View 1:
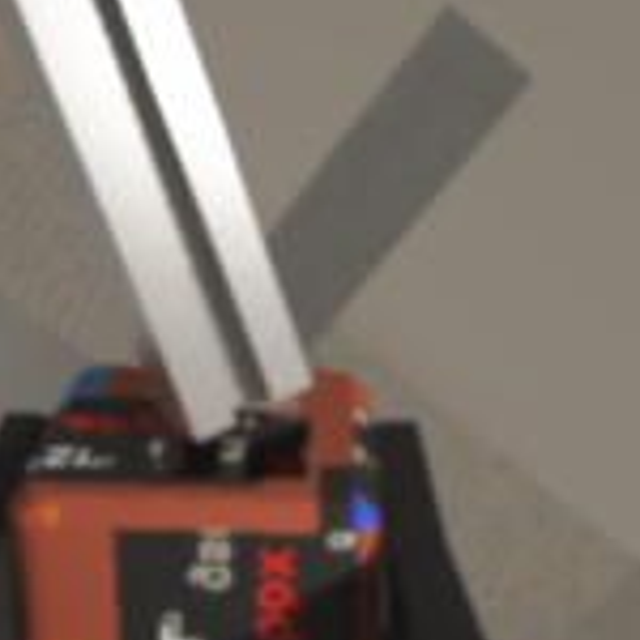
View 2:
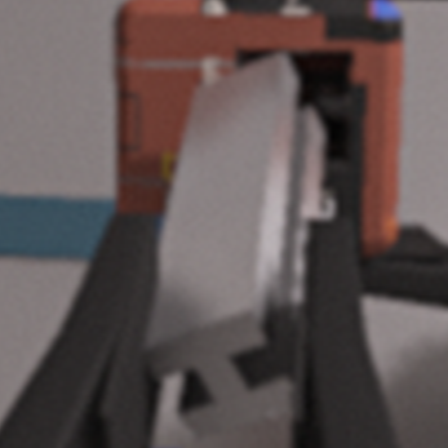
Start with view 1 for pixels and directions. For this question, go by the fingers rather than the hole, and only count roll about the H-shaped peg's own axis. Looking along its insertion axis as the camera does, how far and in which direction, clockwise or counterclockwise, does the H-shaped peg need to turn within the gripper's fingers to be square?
It needs to turn 25° clockwise in the fingers.
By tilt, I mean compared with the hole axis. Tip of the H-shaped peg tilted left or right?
Right
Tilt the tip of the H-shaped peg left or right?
Left
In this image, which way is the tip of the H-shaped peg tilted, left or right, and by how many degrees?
Right, 20 degrees
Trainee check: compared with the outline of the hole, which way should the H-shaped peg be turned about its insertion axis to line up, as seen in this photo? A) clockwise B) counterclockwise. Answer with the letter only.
A
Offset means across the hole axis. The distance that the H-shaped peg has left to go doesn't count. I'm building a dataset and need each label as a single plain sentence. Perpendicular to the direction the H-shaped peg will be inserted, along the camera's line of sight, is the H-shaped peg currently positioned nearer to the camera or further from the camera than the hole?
It is positioned further from the camera.
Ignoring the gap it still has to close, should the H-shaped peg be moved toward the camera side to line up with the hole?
Yes
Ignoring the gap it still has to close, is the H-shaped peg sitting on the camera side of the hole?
No
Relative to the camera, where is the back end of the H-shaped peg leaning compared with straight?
Away from the camera
